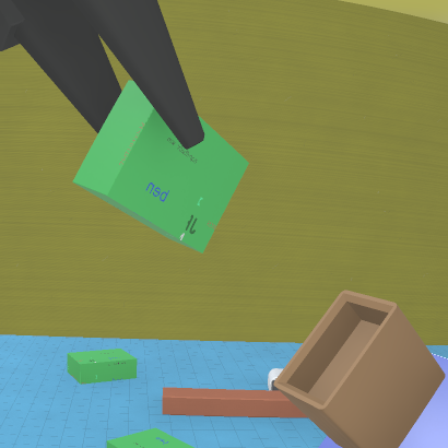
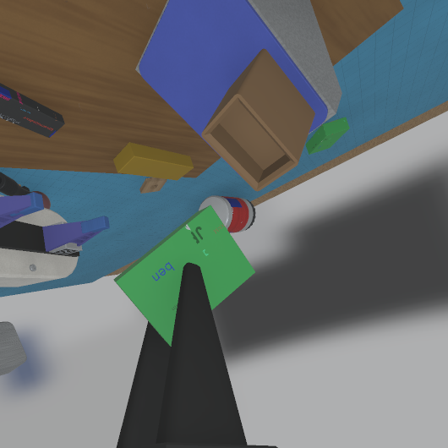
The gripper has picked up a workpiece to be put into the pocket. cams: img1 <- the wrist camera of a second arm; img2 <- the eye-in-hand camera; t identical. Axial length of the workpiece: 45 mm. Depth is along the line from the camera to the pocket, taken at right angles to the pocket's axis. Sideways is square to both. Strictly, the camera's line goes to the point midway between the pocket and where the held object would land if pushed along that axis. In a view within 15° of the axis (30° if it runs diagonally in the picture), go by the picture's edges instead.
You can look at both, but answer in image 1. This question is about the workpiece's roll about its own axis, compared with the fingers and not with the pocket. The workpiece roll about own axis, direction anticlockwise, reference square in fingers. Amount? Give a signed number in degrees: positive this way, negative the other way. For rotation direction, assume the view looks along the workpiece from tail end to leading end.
-19

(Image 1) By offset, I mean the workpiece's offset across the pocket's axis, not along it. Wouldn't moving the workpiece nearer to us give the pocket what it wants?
Yes

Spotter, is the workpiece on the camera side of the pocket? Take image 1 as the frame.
No

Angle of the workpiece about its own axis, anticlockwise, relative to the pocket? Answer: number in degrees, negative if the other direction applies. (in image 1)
0

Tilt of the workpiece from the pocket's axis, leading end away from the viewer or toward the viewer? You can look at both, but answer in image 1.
Away

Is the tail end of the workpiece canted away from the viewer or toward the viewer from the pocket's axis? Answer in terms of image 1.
Toward
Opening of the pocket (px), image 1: (334, 345)
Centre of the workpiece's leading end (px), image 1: (208, 201)
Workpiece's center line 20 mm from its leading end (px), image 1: (171, 174)
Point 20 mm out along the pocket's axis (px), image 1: (304, 311)
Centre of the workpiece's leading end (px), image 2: (225, 241)
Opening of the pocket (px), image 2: (248, 148)
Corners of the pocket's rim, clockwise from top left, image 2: (237, 103), (289, 162), (257, 185), (208, 135)
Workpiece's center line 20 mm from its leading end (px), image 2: (188, 272)
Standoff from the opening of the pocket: 67.6 mm
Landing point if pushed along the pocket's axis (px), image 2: (268, 142)
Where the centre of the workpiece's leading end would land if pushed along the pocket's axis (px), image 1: (322, 330)

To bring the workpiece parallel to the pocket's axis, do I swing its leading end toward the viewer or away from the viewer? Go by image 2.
Away

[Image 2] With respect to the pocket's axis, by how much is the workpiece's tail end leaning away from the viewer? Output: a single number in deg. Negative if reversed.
16

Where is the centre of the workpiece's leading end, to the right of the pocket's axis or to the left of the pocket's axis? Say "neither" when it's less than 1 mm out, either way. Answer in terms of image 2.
Right

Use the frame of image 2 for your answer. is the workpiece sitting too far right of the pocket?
yes

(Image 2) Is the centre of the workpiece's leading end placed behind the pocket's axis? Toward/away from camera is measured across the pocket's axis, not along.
No

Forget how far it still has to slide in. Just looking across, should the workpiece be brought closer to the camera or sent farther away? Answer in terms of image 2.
farther away
